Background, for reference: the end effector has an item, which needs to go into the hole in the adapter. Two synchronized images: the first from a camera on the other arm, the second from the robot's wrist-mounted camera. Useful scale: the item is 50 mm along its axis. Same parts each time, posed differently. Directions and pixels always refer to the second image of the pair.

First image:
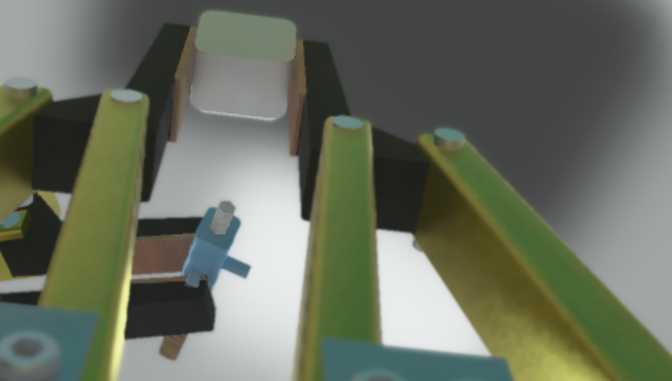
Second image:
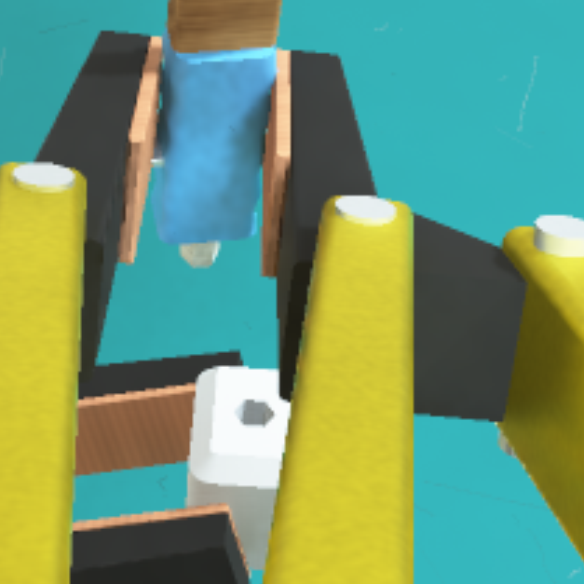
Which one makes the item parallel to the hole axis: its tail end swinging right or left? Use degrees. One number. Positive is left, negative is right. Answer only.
2
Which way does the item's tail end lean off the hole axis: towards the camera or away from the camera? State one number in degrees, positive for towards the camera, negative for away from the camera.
10
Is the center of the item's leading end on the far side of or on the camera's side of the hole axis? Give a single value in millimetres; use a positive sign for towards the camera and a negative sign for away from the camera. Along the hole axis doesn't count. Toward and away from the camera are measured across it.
-0.6
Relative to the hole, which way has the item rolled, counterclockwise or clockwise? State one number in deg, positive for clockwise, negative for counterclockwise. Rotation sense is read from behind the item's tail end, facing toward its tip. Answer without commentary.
-14
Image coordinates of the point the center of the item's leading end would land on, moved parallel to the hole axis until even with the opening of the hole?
(190, 404)
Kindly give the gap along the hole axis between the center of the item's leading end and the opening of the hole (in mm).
22.3 mm

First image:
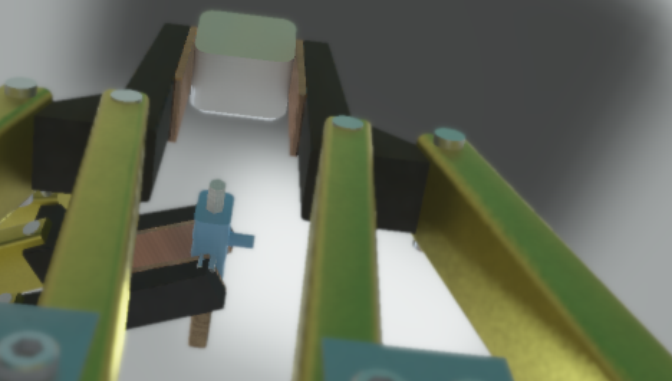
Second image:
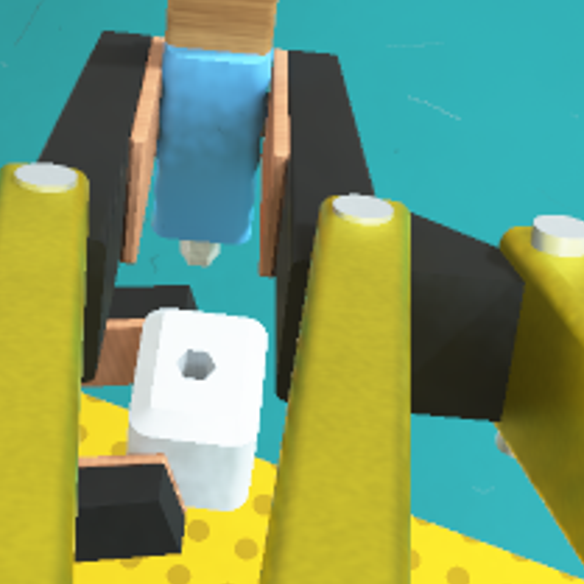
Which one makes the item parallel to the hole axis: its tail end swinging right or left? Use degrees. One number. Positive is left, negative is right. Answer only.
0
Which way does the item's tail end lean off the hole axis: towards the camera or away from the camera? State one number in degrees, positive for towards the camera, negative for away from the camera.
0
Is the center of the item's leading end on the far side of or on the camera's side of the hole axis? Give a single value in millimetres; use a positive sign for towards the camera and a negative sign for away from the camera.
2.0
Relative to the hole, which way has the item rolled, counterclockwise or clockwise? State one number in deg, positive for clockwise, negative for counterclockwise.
-2
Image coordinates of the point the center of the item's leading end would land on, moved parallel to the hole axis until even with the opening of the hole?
(186, 377)
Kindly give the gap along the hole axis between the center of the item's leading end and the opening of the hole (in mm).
22.4 mm
